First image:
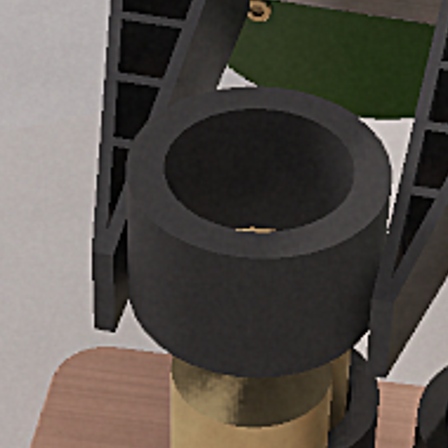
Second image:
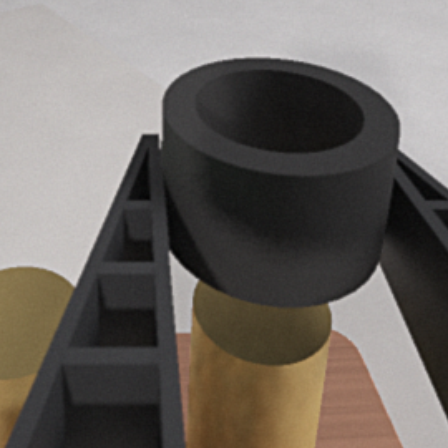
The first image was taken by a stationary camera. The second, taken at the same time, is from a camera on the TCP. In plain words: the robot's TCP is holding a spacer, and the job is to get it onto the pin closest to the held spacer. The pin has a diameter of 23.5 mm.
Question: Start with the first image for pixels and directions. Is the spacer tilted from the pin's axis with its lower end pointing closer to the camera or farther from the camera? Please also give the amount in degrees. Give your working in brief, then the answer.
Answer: If it were straight, the spacer would be seen about 47° from end-on
It's seen about 46° from end-on
Its top leans 47 - 46 = 1° closer to the camera, so its lower end points farther from the camera
So: Farther, 1°
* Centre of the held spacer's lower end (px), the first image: [254, 288]
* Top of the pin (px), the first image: [252, 368]
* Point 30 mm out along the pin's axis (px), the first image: [258, 212]
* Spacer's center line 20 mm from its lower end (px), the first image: [259, 178]
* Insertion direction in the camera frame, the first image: [-0.05, 0.74, 0.68]
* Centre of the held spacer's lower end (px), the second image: [267, 224]
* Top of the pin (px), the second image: [261, 306]
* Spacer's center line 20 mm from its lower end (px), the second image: [276, 117]
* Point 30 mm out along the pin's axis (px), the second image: [274, 156]
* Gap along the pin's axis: 16.5 mm
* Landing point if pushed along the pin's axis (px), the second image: [260, 303]
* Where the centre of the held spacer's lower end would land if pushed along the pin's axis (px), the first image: [251, 371]
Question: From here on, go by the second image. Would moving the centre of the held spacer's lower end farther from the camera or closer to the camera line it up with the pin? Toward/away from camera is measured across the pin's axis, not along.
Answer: Closer
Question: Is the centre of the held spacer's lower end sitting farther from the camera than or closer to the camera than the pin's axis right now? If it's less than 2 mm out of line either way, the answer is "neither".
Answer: neither
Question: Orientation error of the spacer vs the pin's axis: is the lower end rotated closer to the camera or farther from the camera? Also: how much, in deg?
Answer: 0°
